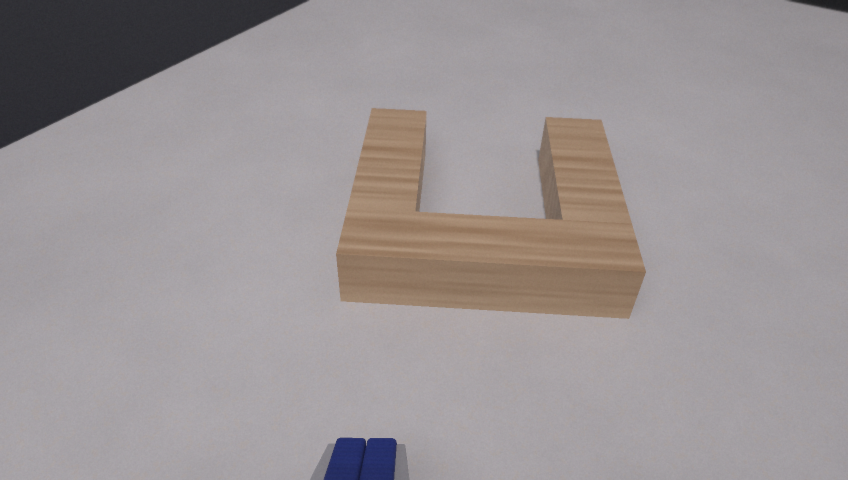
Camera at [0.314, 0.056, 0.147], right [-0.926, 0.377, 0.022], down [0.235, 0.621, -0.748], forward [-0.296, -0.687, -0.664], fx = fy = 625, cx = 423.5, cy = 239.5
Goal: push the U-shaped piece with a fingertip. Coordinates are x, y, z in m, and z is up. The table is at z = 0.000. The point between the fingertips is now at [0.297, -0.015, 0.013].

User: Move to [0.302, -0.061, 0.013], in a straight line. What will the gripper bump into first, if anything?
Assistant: Nothing
